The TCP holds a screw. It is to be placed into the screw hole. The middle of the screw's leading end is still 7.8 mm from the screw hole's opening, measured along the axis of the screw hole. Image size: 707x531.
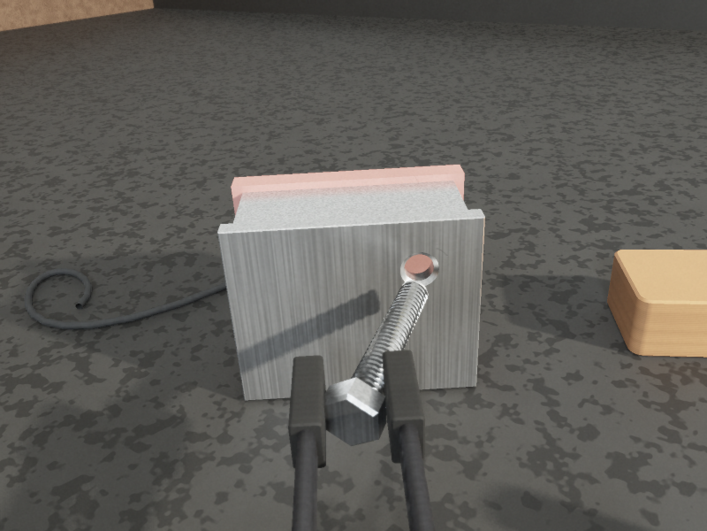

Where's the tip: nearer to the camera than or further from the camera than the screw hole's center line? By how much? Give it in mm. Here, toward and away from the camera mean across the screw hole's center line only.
further, 3.6 mm

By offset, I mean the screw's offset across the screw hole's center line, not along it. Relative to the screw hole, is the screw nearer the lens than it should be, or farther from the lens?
Farther

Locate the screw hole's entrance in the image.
(419, 269)

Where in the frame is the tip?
(414, 292)

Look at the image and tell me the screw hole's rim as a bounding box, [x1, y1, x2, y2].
[404, 256, 434, 282]

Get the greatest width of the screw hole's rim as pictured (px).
30 px

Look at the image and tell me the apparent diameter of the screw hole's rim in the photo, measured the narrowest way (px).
26 px

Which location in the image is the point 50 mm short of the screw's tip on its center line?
(368, 383)

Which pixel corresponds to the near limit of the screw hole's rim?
(416, 257)

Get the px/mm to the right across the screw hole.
2.9

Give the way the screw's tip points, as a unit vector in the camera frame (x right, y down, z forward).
[0.33, -0.47, 0.82]

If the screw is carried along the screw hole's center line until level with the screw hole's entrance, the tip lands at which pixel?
(411, 281)

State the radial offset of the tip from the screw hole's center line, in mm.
5.1 mm
